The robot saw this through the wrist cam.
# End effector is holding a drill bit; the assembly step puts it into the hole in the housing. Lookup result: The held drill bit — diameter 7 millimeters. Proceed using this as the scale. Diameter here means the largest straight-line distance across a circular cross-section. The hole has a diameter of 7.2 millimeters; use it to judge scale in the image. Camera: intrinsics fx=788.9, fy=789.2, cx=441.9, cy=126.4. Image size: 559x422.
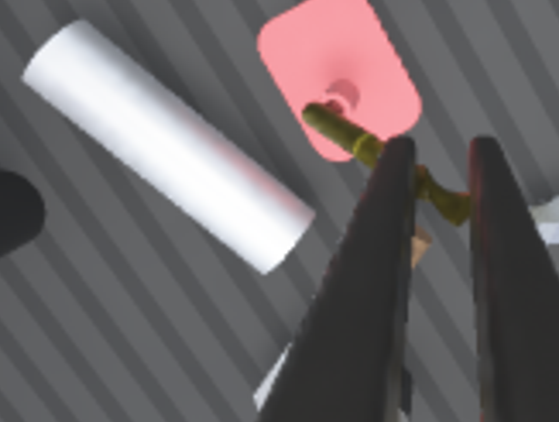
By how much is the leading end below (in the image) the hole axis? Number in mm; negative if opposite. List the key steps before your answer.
Leading end at (313, 113), hole at (332, 111)
Gap along the axis ≈ 34.5 mm
Pushed straight in, it lands at (333, 86)
Its miss has a component of 25.4 px toward the top of the picture
Scale that way ≈ 3.23 px/mm
Offset = 25.4 / 3.23 = 7.9 mm
Answer: -7.9
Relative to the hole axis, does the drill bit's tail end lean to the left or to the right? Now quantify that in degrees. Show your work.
Leading end at (313, 113)
50 mm back along its center line: (406, 173)
If it were straight, that would be at (269, 172)
The difference has a component of 131.7 px to the right
At about 4.92 px/mm, that's 131.7 / 4.92 = 26.8 mm
Its tail end leans asin(26.8 / 50) = 32° that way, so its leading end points to the left
Answer: right, 32 degrees
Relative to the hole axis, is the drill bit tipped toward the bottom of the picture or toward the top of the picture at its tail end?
down
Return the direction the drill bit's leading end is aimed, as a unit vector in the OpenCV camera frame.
[-0.52, -0.26, 0.81]
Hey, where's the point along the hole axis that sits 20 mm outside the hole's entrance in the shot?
(322, 128)
